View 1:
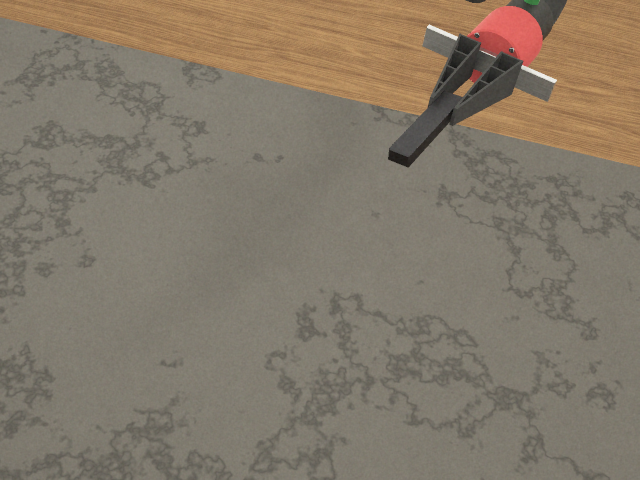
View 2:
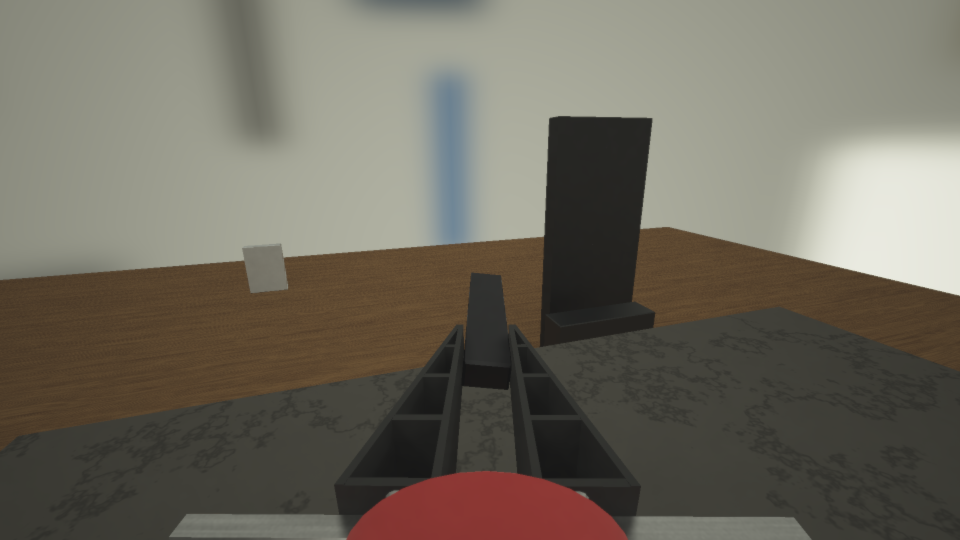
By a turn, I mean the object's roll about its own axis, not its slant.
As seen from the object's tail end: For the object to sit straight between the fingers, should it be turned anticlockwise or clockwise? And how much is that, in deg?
Anticlockwise, 6°
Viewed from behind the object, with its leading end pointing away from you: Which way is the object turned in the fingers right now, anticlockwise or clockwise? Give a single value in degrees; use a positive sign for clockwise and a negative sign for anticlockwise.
6
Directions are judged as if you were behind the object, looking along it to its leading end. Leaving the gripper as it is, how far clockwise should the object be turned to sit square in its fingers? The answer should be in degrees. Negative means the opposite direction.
-6
